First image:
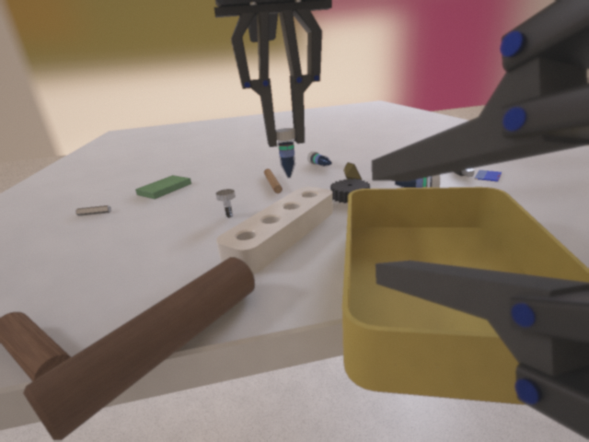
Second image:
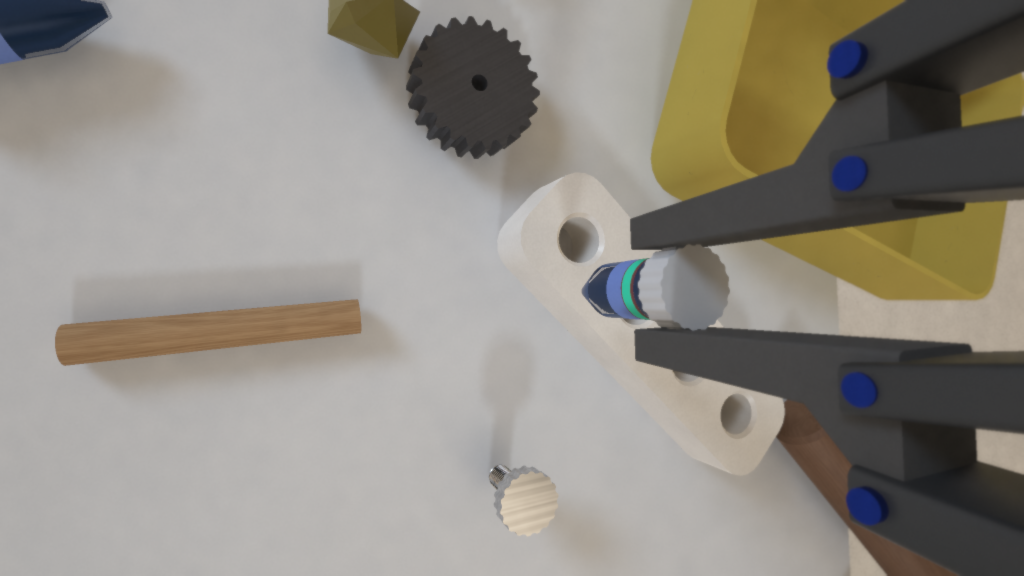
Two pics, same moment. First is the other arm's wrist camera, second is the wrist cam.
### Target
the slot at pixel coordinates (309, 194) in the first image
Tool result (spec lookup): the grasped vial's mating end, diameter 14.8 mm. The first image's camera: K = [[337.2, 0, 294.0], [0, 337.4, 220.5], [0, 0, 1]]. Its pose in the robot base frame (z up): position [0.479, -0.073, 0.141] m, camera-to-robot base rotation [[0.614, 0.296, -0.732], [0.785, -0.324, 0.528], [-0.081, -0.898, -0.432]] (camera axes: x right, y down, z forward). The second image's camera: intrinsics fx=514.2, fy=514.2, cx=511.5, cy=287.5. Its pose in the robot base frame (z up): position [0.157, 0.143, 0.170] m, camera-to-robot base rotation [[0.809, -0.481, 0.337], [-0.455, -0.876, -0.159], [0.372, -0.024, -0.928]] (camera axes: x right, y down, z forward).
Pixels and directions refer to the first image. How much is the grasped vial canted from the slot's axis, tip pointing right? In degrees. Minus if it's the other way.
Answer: 0
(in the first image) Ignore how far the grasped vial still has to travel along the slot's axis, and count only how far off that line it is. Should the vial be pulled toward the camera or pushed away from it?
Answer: pulled
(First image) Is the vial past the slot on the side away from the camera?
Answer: Yes
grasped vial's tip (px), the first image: (289, 177)
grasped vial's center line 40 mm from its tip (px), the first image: (285, 136)
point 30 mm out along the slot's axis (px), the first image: (307, 164)
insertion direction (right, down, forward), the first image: [0.08, 0.90, 0.43]
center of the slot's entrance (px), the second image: (581, 239)
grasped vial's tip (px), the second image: (586, 291)
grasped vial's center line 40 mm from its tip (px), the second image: (678, 287)
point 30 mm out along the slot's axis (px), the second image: (635, 227)
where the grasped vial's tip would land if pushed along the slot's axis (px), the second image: (561, 292)
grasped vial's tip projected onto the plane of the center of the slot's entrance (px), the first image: (290, 193)
